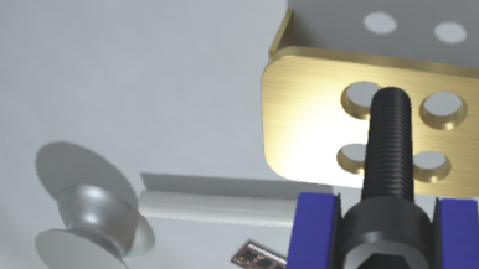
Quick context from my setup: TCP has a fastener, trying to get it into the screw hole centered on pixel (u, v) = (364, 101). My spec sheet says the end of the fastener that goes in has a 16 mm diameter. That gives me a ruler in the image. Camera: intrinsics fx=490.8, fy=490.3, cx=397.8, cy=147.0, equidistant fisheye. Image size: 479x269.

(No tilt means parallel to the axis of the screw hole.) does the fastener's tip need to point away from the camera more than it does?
no
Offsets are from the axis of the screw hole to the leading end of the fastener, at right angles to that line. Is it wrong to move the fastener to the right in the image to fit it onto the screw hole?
Yes
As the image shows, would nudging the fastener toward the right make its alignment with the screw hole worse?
Yes
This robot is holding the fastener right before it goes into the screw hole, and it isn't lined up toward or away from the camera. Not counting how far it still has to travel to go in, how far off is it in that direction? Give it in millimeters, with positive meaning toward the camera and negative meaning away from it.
+12.1 mm
